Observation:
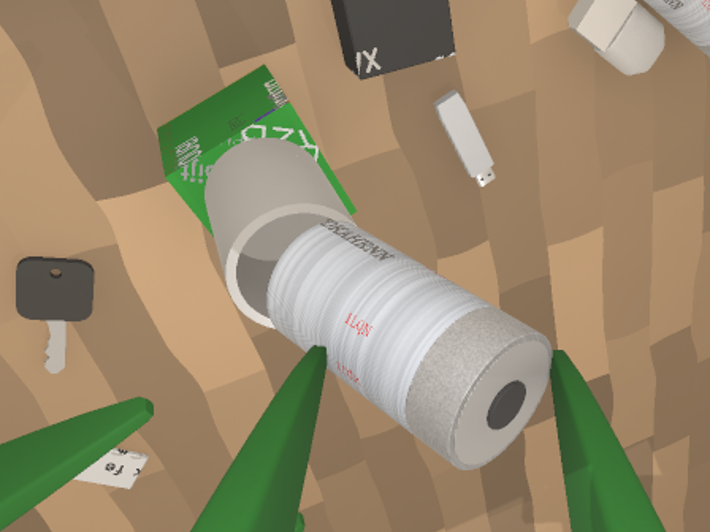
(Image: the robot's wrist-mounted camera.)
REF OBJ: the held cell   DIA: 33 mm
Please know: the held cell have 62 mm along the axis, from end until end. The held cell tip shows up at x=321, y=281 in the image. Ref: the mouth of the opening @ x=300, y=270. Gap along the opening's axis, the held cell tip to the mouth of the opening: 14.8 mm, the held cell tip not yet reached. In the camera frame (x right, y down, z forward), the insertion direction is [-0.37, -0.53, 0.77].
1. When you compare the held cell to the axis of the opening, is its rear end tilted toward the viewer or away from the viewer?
away

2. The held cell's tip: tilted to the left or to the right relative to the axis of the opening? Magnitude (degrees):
left, 23 degrees
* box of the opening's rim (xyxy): [236, 213, 359, 322]
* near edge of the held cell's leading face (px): x=304, y=231
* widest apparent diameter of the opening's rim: 125 px
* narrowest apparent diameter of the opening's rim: 107 px
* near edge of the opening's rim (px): x=276, y=218
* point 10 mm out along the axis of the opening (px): x=307, y=288
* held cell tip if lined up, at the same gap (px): x=312, y=297
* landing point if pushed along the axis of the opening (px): x=308, y=254
